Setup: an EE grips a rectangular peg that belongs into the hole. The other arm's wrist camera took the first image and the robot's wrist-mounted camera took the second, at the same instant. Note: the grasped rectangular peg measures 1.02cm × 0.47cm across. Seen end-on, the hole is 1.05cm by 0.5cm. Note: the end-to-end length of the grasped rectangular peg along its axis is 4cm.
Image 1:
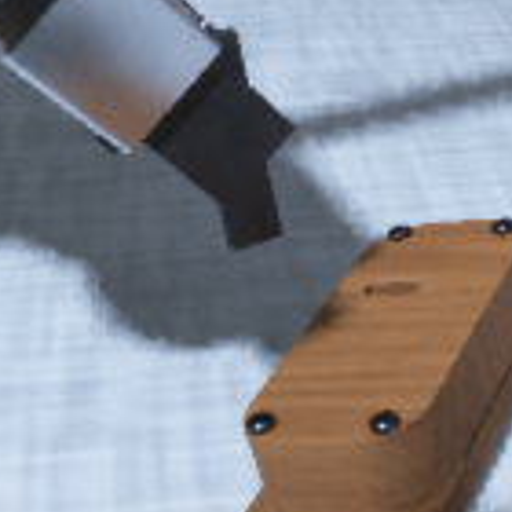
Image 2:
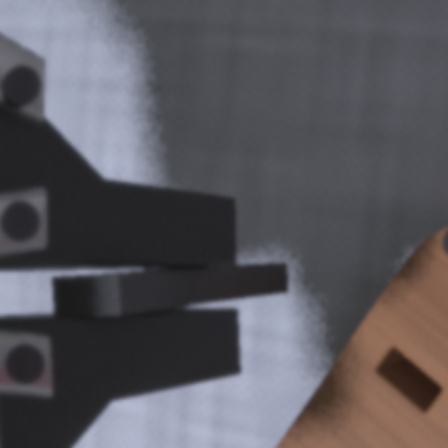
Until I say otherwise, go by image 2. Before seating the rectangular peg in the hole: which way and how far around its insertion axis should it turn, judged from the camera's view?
clockwise 39°
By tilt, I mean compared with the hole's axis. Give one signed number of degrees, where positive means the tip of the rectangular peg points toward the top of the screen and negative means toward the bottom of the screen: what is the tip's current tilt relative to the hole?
2
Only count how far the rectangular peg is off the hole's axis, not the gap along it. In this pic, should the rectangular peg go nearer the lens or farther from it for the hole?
Nearer
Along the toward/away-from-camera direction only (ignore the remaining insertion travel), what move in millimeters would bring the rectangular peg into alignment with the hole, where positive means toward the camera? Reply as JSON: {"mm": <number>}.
{"mm": 17.4}
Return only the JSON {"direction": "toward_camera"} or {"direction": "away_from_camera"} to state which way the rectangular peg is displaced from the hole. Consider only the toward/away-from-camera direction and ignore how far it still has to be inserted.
{"direction": "away_from_camera"}
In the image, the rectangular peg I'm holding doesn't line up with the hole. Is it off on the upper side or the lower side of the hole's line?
upper
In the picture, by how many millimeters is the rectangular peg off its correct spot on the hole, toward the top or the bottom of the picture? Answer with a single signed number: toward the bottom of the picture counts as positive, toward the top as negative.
-18.3 mm
